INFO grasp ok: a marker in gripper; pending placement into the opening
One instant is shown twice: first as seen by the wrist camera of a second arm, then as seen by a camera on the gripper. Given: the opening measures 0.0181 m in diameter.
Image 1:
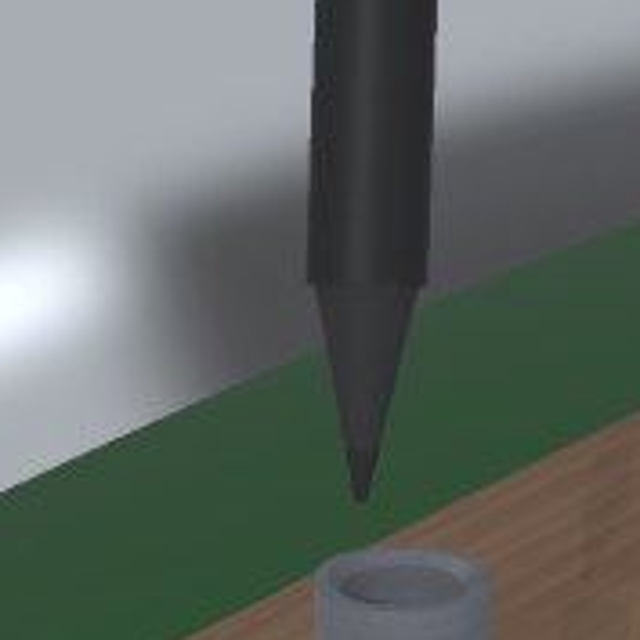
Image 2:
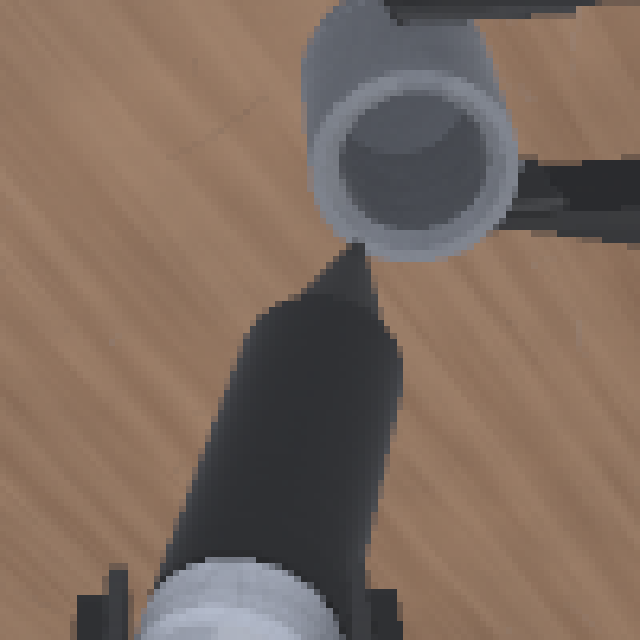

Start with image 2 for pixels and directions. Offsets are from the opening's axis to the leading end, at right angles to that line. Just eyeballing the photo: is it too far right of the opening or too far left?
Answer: It's too far left.

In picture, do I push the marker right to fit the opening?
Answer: Yes

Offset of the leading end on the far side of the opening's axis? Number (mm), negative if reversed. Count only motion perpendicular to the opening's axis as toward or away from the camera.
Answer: +4.8

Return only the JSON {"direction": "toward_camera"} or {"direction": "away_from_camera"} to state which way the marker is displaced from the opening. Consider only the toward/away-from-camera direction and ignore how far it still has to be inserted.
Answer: {"direction": "away_from_camera"}

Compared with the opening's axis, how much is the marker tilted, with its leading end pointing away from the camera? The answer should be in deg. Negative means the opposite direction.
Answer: +3

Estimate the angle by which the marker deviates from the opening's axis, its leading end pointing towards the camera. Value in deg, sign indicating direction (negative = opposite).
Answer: -3

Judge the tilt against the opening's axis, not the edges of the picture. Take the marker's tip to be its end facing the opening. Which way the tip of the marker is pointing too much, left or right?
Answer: It points too much to the right.

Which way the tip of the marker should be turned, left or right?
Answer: It should be turned to the left.
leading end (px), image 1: (360, 502)
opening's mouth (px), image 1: (403, 576)
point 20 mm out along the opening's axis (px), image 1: (403, 439)
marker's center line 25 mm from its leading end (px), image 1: (365, 328)
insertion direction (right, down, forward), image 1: [0.00, 0.92, 0.39]
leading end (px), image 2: (357, 247)
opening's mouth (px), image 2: (415, 169)
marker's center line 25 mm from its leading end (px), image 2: (329, 343)
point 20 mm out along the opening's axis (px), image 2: (429, 242)
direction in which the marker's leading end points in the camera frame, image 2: [0.15, -0.47, 0.87]
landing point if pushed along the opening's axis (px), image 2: (352, 216)
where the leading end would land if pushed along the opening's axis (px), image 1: (361, 557)
